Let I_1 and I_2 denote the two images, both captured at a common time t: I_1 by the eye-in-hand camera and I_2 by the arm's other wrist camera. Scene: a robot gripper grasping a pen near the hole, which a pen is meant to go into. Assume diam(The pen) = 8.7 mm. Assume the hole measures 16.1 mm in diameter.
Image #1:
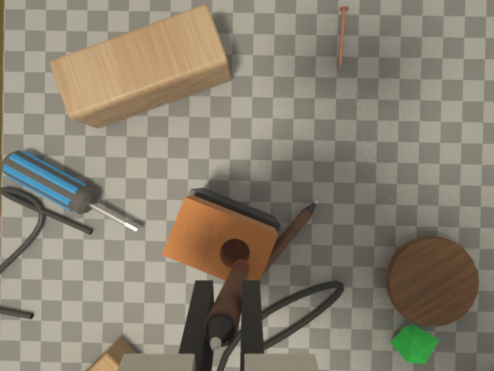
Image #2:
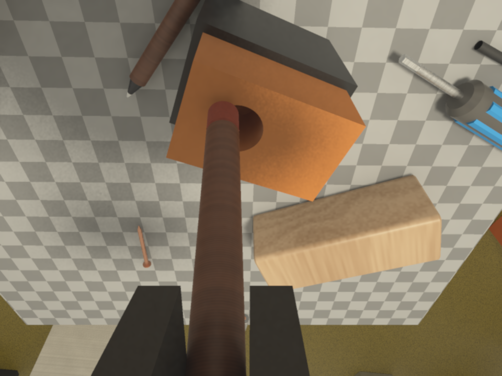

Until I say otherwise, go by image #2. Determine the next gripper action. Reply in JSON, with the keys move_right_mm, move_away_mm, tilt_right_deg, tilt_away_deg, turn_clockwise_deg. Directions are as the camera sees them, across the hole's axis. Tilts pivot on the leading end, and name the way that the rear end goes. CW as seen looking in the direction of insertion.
{"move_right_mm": 4.3, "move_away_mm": 6.3, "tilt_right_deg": -2, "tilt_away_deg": -5, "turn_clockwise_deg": 0}
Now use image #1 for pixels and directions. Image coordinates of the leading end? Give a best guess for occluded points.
(241, 267)
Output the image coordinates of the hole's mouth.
(234, 253)
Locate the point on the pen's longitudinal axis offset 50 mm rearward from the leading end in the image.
(233, 290)
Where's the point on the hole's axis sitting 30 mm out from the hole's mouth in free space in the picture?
(231, 268)
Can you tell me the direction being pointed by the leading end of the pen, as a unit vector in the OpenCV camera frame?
[0.04, 0.08, 1.00]
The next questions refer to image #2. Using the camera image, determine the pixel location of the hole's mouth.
(236, 129)
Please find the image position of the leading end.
(223, 112)
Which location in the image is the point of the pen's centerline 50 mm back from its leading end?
(218, 267)
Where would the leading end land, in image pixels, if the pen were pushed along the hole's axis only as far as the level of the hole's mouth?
(223, 109)
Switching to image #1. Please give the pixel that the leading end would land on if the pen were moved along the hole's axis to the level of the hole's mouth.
(241, 266)
